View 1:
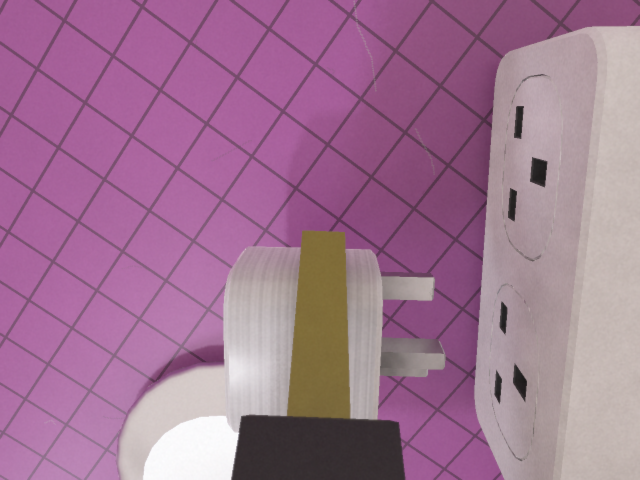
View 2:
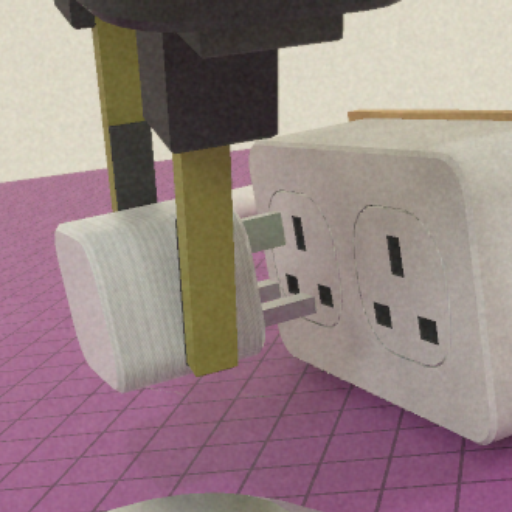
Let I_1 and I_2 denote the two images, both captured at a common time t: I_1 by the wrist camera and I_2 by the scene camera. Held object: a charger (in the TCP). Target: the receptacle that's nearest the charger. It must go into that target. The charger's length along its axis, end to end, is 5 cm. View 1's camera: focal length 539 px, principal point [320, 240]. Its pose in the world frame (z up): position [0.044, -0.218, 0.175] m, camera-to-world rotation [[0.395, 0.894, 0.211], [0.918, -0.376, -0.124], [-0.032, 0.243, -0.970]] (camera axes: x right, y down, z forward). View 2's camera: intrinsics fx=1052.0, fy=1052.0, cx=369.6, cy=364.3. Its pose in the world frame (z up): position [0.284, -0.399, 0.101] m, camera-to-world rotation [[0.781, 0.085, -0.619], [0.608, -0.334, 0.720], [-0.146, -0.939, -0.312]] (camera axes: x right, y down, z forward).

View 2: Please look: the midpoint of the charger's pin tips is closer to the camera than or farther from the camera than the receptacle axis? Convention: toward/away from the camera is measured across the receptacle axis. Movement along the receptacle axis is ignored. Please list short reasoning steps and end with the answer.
View 2: tip at [286, 257], receptacle at [399, 285]
View 1: tip at [436, 340], receptacle at [510, 368]
Let g be the gap along the axis, d the offset away from view 2's camera, and s the offset downward in view 2
s ≈ -13.9 mm
In view 2 it looks 24.6 mm out along the axis: 0.88 g + 0.47 d + 0.01 s = 24.6
In view 1 it looks -6.7 mm across the axis (down is positive): -0.97 d - 0.22 s = -6.7
Solving: g = 22.7 mm, d = 10.1 mm
=> farther

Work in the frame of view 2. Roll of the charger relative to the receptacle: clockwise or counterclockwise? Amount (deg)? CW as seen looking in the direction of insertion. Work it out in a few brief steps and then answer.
Across its tip, its midline runs from [278, 211] to [294, 302]
Matched to the receptacle, that would run from [278, 211] to [294, 302]
So it's rolled about 0°
=> 0°

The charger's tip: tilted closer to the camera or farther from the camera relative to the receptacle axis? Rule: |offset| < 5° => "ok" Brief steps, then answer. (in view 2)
Tip at [286, 257]
50 mm back along its center line: [85, 307]
If it were straight, that would be at [87, 309]
The difference has a component of 1.2 px farther from the camera
At about 0.92 px/mm, that's 1.2 / 0.92 = 1.3 mm
Its tail end leans asin(1.3 / 50) = 1° that way, so its tip points closer to the camera
=> ok

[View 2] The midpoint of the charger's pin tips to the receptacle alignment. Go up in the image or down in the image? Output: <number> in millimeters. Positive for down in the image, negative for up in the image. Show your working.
Tip at [286, 257], receptacle at [399, 285]
Gap along the axis ≈ 22.8 mm
Pushed straight in, it lands at [367, 236]
Its miss has a component of 55.8 px up in the image
Scale that way ≈ 4.01 px/mm
Offset = 55.8 / 4.01 = 13.9 mm
=> 13.9

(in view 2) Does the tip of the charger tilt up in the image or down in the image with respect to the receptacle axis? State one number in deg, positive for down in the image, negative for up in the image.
0
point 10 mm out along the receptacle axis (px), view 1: [474, 368]
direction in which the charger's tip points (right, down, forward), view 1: [1.00, 0.03, -0.02]
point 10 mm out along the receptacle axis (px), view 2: [364, 295]
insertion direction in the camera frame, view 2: [0.86, -0.28, 0.42]
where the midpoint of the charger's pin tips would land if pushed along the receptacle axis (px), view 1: [528, 341]

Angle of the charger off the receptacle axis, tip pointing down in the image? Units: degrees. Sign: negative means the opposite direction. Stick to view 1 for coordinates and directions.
1

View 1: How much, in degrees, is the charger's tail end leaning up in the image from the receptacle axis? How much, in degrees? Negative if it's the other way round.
1
